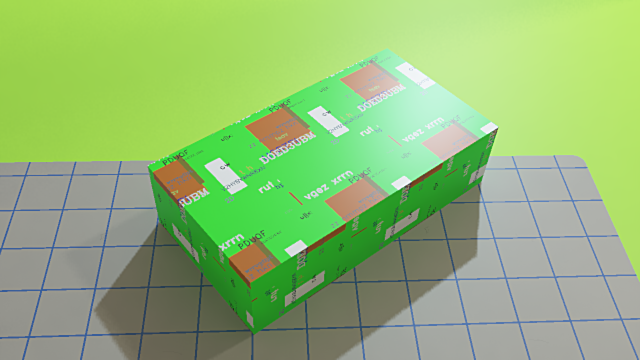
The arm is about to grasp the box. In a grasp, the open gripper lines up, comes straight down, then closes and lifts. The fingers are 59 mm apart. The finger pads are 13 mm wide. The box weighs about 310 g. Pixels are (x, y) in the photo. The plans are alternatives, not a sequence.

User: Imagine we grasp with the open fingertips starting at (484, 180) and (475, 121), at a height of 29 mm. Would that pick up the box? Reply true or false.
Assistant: false

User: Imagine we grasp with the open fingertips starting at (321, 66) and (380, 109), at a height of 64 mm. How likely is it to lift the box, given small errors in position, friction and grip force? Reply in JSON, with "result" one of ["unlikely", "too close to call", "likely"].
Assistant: {"result": "unlikely"}
